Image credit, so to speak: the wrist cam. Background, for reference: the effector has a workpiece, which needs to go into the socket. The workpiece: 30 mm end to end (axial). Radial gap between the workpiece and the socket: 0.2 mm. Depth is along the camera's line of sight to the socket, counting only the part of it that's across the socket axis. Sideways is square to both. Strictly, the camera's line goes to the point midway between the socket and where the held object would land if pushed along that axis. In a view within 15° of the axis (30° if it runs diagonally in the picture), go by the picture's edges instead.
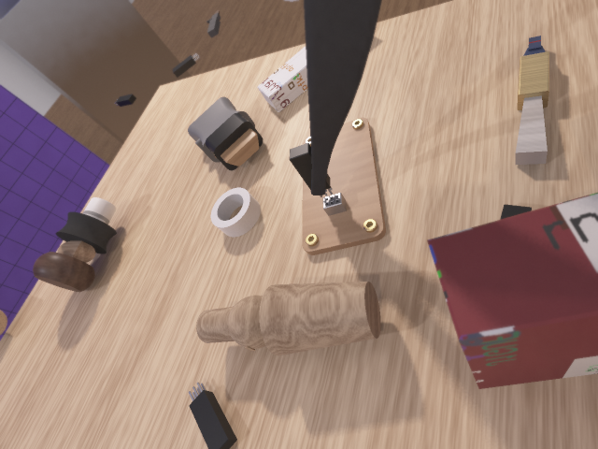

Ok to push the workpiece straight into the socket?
Not yet. Shift the workpiece 4 mm toward the viewer. Then push it straight in.
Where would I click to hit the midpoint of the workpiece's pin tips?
[326, 193]
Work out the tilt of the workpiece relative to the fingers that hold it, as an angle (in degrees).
26°
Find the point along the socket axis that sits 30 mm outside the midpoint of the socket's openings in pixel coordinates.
[303, 158]
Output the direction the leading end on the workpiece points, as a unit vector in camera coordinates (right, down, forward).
[0.44, 0.51, 0.74]
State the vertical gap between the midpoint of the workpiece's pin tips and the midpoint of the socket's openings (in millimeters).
1 mm
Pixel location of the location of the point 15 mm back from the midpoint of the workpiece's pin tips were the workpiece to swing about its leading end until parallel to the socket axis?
[313, 173]
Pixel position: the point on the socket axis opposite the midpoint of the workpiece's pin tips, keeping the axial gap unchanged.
[330, 198]
